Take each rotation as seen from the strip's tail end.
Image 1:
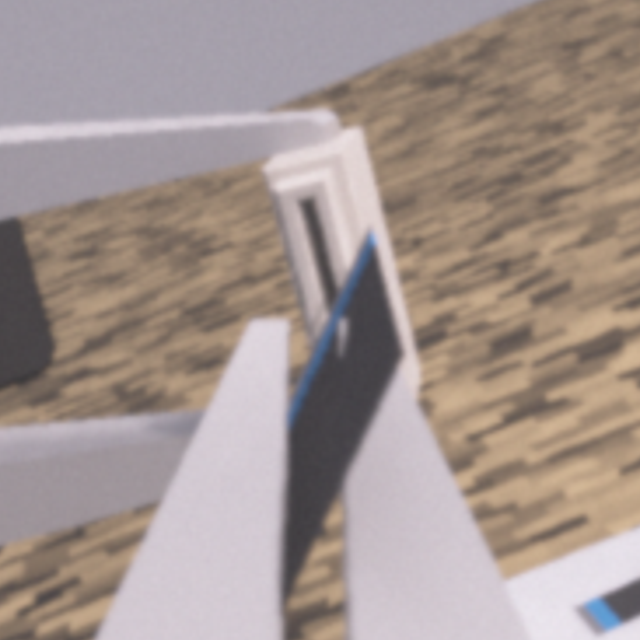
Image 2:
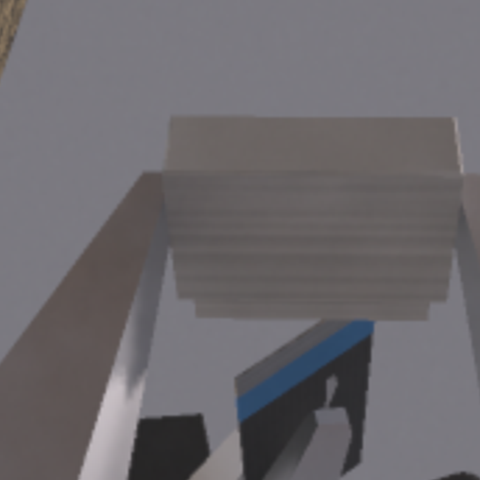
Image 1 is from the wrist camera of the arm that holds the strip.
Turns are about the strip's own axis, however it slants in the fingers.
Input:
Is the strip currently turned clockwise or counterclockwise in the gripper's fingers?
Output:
clockwise
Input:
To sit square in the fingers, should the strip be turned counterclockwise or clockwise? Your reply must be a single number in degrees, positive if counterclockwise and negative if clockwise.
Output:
24
